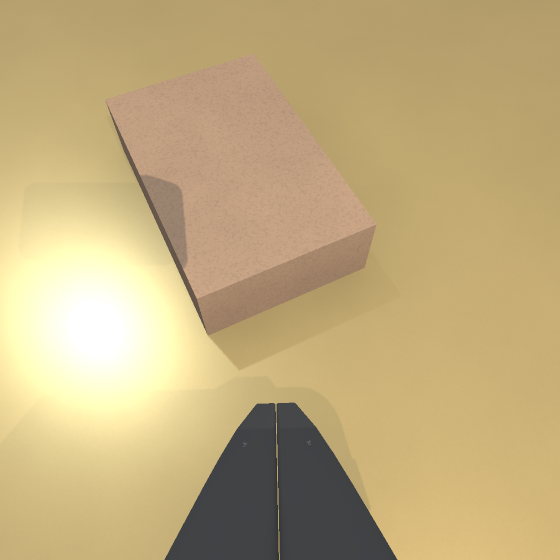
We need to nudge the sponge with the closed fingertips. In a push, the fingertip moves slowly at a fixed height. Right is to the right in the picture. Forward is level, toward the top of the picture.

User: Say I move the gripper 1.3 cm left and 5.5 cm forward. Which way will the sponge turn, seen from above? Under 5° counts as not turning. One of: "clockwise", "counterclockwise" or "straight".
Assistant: straight

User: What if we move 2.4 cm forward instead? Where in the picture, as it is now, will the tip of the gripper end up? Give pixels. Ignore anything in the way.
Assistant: [276, 331]

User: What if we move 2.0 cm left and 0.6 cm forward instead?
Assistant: [201, 392]

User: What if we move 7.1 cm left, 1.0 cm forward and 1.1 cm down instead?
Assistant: [35, 391]
